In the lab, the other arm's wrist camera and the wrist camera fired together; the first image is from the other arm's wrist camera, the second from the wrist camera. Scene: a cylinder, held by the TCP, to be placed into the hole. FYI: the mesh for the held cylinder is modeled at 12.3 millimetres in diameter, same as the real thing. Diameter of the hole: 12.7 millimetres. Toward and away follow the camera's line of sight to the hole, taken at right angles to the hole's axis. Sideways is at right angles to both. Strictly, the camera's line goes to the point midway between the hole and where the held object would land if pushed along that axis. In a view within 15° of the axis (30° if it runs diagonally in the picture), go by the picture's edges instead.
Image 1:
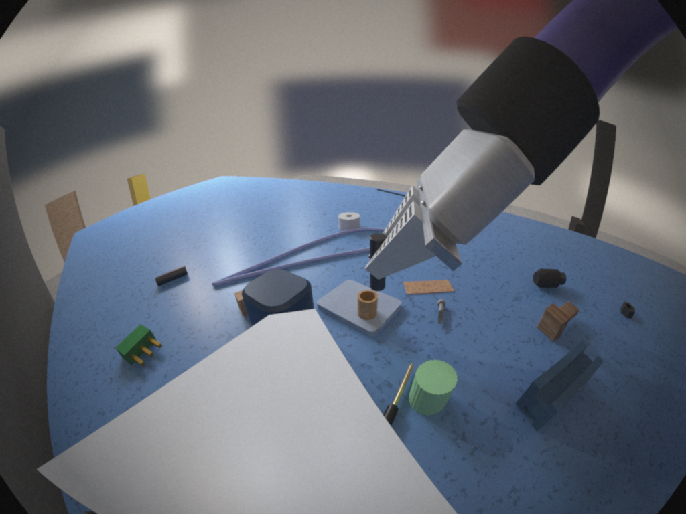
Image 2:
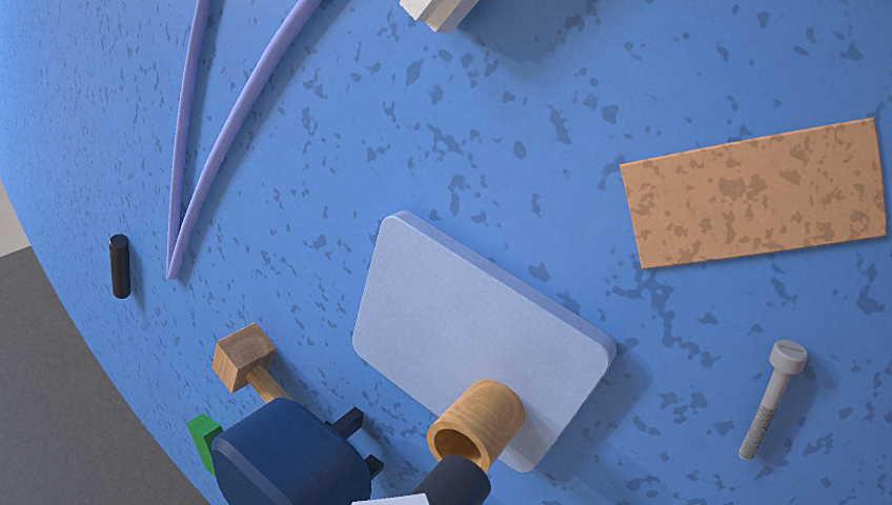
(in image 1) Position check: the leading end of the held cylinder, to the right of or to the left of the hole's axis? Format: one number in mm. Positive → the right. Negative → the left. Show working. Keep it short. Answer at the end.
Tip at (377, 287), hole at (367, 296)
Gap along the axis ≈ 8.0 mm
Pushed straight in, it lands at (377, 295)
Its miss has a component of 9.4 px to the right
Scale that way ≈ 1.24 px/mm
Offset = 9.4 / 1.24 = 7.6 mm
=> 7.6

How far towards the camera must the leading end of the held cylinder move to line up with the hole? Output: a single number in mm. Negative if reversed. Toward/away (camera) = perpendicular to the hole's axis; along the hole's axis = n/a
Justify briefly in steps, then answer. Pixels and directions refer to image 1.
Image 1: tip at (377, 287), hole at (367, 296)
Image 2: tip at (466, 475), hole at (457, 450)
Let g be the gap along the axis, d the offset away from image 1's camera, and s the offset to the right in image 1
s ≈ 7.6 mm
In image 1 it looks 7.1 mm out along the axis: 0.79 g + 0.61 d - 0.01 s = 7.1
In image 2 it looks 2.7 mm out along the axis: 0.79 g - 0.47 d - 0.39 s = 2.7
Solving: g = 8.0 mm, d = 1.4 mm
=> 1.4

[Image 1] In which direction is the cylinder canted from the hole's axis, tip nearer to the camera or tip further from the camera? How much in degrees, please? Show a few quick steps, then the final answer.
If it were straight, the cylinder would be seen about 55° from end-on
It's seen about 52° from end-on
Its rear end leans 55 - 52 = 3° nearer to the camera, so its tip points further from the camera
=> 3° further

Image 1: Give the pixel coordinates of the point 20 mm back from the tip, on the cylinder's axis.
(378, 265)

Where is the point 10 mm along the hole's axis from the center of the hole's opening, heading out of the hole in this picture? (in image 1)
(367, 285)

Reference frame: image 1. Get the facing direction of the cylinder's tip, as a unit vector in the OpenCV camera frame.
[0.06, 0.86, 0.51]

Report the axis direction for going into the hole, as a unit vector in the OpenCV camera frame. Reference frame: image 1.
[0.04, 0.88, 0.48]

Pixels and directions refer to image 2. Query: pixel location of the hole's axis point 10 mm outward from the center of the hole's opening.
(432, 478)

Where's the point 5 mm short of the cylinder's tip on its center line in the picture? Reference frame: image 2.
(453, 491)

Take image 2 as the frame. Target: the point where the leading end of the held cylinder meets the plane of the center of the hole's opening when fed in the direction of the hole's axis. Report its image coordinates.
(485, 452)

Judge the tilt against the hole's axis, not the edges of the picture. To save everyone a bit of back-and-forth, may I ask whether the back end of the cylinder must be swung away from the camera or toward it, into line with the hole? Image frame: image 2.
Toward
